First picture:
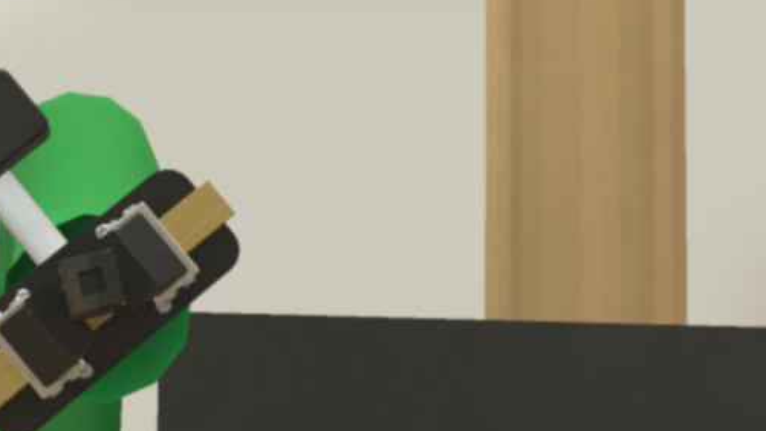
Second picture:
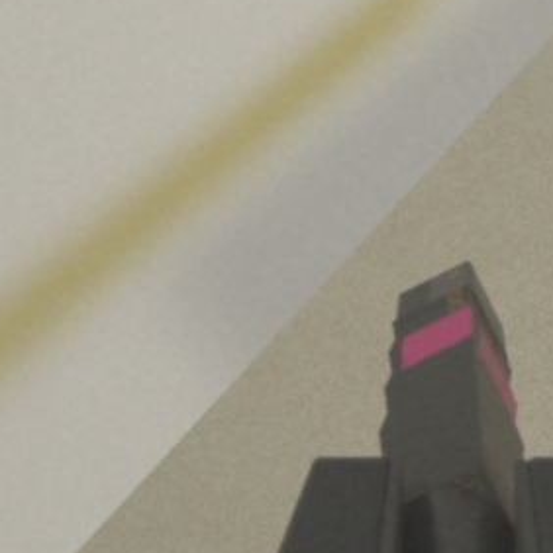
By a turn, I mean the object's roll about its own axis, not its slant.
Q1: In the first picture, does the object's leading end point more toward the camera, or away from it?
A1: Toward
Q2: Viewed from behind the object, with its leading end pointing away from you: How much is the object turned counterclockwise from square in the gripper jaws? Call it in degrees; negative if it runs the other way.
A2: 26
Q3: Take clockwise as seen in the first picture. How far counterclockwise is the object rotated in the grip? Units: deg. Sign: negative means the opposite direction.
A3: -26
